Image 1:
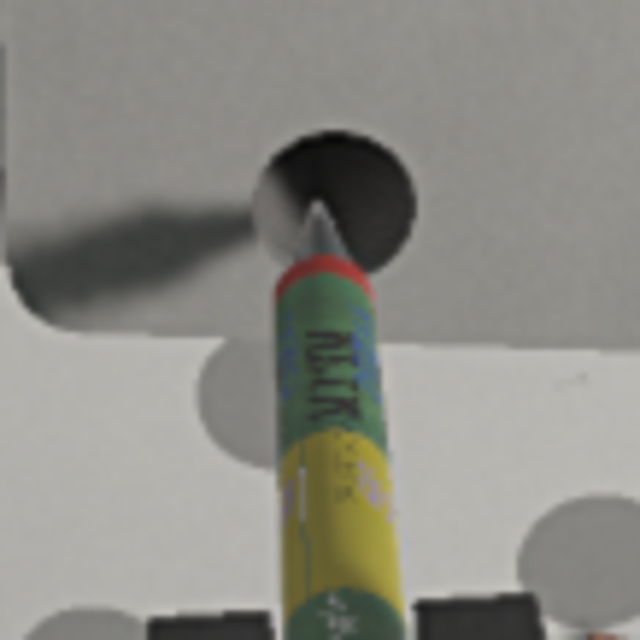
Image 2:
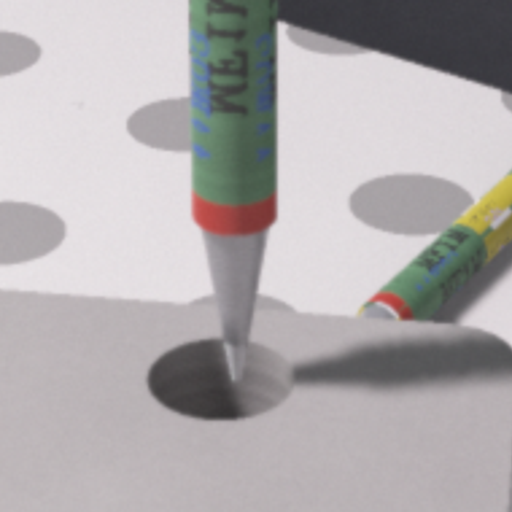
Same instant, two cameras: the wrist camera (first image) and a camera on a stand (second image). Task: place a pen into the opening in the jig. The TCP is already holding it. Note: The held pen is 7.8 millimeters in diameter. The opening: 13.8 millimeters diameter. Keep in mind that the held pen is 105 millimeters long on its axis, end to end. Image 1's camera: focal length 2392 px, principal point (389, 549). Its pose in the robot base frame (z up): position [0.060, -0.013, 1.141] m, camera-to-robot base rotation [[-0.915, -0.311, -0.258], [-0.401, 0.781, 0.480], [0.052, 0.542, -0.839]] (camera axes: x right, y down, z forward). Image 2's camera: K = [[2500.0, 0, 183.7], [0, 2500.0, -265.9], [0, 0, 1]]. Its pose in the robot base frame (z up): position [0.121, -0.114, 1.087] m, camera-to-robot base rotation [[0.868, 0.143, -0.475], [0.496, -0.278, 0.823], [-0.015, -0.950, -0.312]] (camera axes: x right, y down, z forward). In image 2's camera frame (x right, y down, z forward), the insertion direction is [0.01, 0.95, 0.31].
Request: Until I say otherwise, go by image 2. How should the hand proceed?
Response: It's lined up and straight, so slide it straight in.
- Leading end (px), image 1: (316, 205)
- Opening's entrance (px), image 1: (334, 208)
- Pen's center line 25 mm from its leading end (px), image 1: (326, 349)
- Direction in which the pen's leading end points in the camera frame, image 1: [-0.05, -0.55, 0.84]
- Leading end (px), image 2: (236, 379)
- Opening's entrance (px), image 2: (221, 378)
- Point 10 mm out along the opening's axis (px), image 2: (219, 283)
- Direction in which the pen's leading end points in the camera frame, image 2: [0.01, 0.95, 0.31]
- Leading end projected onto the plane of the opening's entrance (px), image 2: (236, 381)
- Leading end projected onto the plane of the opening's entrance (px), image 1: (316, 204)
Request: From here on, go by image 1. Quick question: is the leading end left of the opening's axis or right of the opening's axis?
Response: Left
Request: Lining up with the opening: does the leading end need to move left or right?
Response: Right
